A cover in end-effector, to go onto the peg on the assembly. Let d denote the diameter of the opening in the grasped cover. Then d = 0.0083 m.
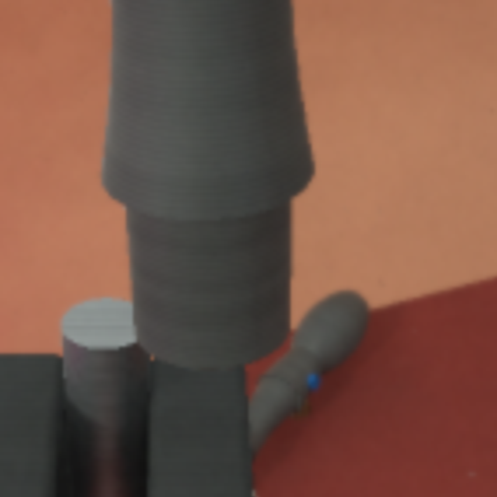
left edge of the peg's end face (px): (60, 322)
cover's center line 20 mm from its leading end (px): (205, 103)
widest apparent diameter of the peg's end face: 89 px
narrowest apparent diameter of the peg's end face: 51 px
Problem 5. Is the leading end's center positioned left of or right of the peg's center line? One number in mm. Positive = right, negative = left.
+9.4
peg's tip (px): (105, 322)
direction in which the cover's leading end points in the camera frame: [0.05, 0.79, 0.62]
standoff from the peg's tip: 4.1 mm
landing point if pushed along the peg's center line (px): (211, 367)
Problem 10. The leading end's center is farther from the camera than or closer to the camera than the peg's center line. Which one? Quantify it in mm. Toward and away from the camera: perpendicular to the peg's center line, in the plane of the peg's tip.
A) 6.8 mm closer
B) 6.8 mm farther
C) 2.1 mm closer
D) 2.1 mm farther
A
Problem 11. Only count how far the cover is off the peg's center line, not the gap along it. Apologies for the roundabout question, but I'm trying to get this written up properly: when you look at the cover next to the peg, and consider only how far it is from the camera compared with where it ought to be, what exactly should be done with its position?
Move it farther from the camera
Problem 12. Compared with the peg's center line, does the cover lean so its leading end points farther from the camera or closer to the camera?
closer
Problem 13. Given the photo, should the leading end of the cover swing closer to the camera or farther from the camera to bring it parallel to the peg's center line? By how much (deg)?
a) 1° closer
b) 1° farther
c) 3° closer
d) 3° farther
d
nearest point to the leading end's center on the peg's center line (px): (104, 284)
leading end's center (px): (212, 328)
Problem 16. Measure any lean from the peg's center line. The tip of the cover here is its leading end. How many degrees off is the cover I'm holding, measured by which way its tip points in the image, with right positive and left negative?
3°
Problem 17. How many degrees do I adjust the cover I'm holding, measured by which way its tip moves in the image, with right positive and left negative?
-3°
